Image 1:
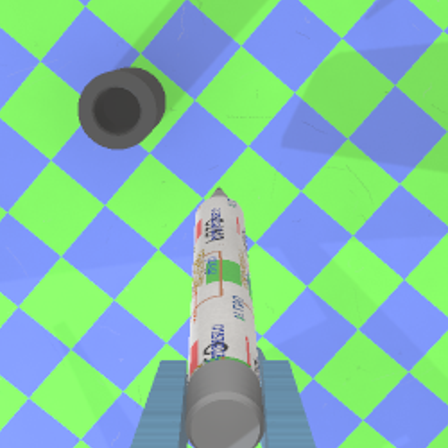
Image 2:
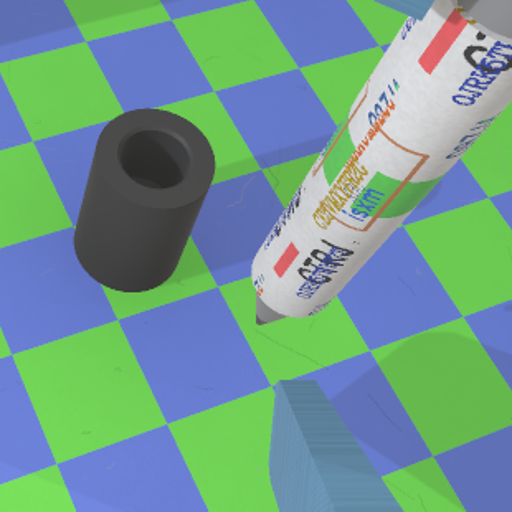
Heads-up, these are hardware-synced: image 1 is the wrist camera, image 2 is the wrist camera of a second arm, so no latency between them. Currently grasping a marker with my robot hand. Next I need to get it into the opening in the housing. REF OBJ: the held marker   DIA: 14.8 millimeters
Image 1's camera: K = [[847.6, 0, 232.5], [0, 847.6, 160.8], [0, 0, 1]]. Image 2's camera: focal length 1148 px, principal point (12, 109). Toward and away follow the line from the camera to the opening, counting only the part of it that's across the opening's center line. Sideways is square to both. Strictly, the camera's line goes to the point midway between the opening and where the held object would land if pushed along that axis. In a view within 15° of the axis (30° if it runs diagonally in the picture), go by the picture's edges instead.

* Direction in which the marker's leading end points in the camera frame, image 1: [-0.02, -0.30, 0.95]
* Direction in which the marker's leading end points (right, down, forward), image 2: [-0.03, 0.46, 0.89]
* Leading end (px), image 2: (259, 321)
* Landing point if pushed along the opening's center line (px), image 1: (219, 188)
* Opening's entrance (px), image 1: (117, 110)
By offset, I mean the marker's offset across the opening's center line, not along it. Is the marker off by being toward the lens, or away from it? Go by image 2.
Toward the lens, 27.6 mm.
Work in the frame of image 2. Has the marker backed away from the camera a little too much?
No
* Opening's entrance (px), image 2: (155, 157)
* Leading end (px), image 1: (218, 189)
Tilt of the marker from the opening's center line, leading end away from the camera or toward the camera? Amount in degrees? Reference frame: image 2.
9.4° away
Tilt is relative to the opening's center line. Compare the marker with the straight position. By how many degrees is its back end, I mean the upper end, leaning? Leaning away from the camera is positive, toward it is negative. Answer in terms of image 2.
-9.4°
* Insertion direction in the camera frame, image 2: [-0.08, 0.59, 0.80]
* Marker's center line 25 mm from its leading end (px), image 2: (291, 279)
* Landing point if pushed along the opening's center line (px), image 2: (257, 324)
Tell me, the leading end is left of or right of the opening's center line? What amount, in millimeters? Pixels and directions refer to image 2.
32.4 mm right
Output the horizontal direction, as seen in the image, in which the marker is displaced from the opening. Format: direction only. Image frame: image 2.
right
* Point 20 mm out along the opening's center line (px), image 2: (173, 101)
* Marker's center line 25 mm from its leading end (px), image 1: (219, 217)
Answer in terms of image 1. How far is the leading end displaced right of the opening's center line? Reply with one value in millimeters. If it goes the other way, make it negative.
33.6
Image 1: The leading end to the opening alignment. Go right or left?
Left
